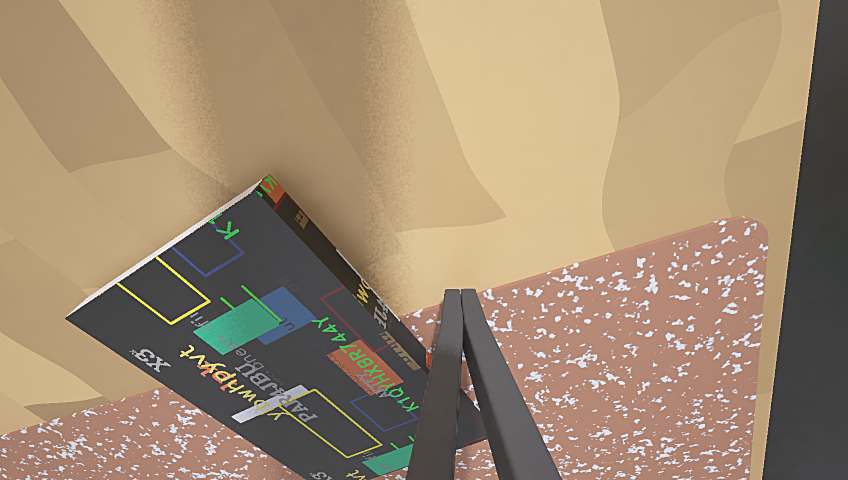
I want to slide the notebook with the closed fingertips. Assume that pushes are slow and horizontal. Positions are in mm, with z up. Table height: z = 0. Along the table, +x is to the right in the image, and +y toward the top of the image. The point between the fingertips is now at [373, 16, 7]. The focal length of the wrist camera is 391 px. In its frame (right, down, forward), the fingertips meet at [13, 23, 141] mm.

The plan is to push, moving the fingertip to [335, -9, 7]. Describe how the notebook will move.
It slides along with almost no turn.

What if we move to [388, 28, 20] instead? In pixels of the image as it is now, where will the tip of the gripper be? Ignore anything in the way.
[512, 303]
